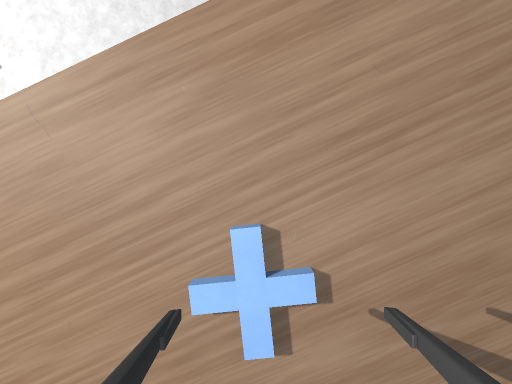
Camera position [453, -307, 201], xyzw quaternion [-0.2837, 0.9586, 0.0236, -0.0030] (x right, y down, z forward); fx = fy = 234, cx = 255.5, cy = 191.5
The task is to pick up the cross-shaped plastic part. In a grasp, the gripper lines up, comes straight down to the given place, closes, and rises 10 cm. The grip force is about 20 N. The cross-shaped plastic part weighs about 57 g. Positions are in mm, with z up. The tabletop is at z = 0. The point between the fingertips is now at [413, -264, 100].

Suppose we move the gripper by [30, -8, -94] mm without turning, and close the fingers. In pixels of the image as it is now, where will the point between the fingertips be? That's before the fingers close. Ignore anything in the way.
[245, 223]

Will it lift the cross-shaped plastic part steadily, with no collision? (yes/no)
no

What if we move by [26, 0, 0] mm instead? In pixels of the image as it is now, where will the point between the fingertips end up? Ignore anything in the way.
[233, 281]

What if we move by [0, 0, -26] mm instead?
[277, 286]

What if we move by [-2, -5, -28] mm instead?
[285, 279]

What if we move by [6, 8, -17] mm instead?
[261, 300]
